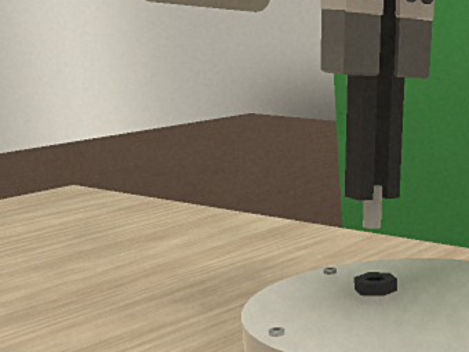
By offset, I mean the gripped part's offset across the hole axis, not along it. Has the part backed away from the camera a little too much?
Yes

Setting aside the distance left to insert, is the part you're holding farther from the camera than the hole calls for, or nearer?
Farther

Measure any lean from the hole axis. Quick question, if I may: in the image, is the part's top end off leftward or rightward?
It is off 5° rightward.
